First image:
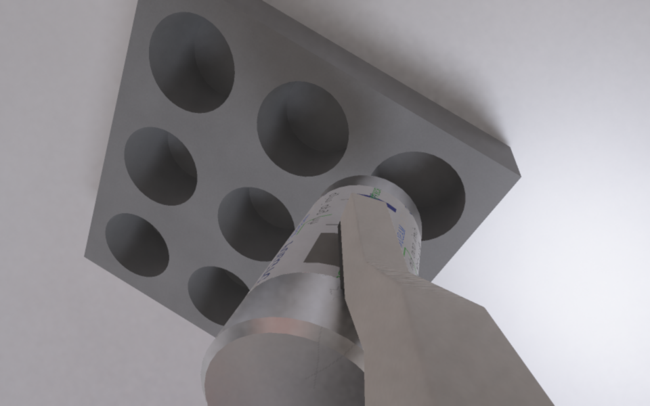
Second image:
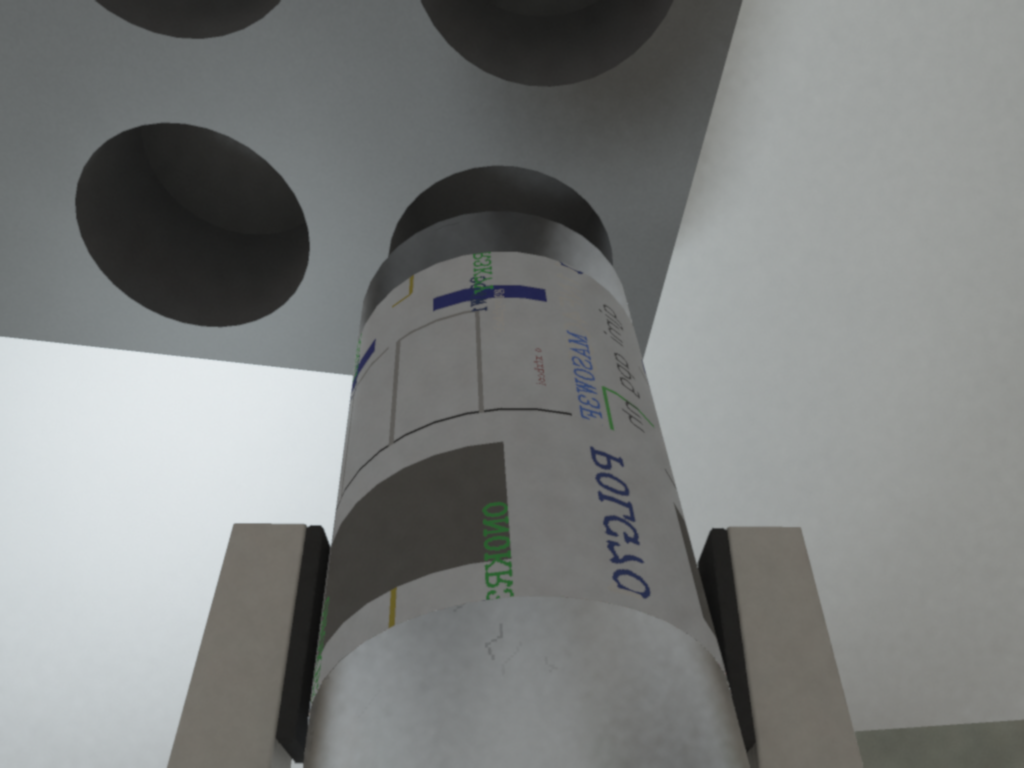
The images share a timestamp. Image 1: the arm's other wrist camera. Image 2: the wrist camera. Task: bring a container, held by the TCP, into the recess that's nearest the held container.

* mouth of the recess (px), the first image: [413, 198]
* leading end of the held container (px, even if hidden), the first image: [366, 225]
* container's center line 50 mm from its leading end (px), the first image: [338, 297]
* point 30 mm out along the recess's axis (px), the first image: [407, 227]
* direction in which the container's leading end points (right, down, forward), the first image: [0.25, -0.37, 0.89]
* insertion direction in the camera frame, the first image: [0.28, -0.42, 0.87]
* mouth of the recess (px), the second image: [500, 269]
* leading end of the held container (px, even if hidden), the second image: [494, 323]
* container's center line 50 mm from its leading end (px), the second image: [510, 558]
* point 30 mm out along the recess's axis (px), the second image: [497, 353]
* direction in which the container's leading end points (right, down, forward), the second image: [-0.05, -0.63, 0.78]
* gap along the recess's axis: 43.6 mm
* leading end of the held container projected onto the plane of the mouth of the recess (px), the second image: [500, 200]
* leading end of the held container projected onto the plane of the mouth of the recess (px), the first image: [383, 184]
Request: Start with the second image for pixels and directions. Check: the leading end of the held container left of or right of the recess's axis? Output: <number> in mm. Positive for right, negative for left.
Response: -0.7
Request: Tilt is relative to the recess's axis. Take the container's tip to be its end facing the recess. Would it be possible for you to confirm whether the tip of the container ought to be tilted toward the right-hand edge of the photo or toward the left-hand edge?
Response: It ought to be tilted toward the right-hand edge.
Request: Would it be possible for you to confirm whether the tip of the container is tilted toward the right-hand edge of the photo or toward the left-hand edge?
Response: It is tilted toward the left-hand edge.
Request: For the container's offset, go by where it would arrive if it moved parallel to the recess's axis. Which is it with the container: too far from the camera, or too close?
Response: Too close to the camera, 16.2 mm.
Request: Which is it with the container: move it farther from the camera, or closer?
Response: Move it farther from the camera, 16.2 mm.
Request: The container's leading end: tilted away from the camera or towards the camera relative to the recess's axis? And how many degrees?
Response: 0 degrees
